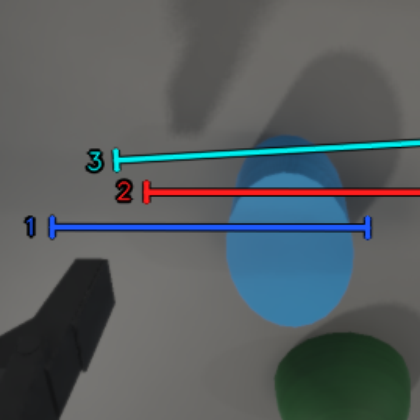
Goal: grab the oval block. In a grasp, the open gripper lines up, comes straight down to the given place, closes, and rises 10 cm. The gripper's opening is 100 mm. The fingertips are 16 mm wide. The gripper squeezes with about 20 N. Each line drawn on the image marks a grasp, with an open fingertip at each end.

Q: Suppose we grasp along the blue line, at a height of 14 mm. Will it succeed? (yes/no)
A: yes
